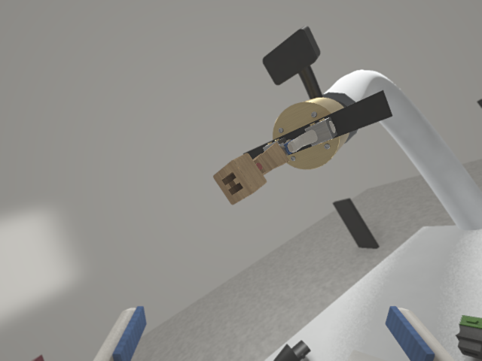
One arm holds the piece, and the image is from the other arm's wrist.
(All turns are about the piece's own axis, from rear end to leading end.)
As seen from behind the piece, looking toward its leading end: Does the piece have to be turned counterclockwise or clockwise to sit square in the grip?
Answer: counterclockwise
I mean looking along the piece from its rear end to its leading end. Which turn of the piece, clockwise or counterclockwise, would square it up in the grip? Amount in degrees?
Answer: counterclockwise, 12 degrees
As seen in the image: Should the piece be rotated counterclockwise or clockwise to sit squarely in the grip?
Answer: clockwise
